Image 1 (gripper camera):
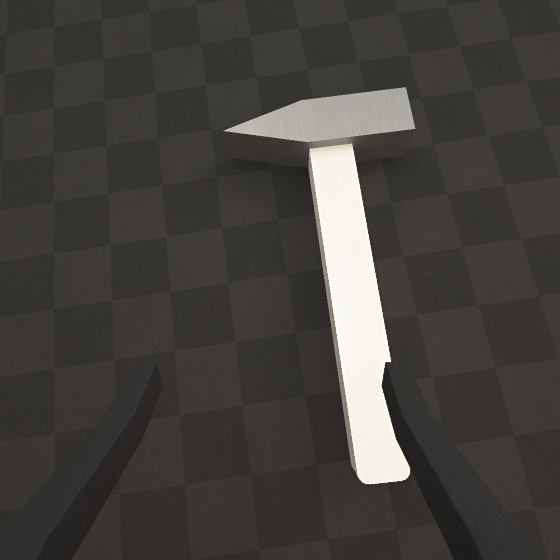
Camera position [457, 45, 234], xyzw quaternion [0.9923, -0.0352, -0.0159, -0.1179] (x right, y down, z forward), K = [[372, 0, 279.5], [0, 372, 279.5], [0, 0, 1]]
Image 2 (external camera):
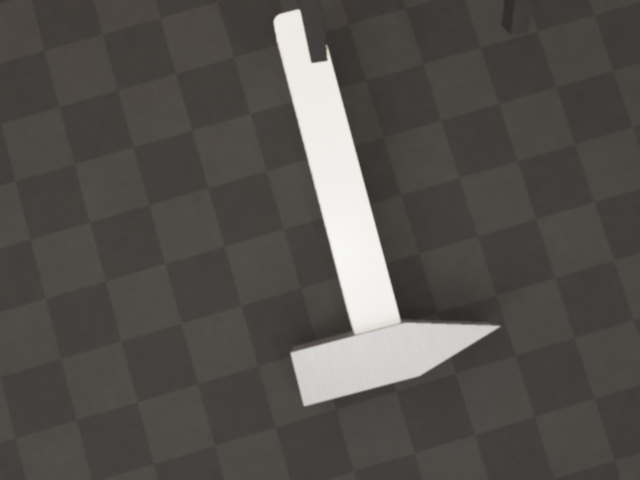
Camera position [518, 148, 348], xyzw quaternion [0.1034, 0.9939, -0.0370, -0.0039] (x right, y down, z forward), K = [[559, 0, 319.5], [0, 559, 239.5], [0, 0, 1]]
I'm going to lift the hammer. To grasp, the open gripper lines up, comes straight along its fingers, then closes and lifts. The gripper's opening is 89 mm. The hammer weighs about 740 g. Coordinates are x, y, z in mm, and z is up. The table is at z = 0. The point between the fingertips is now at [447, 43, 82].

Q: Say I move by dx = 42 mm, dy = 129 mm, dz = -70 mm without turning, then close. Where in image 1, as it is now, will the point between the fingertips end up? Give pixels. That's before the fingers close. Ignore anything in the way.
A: [328, 167]

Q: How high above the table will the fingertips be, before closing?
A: 11 mm

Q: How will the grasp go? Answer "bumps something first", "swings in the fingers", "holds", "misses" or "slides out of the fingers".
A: holds
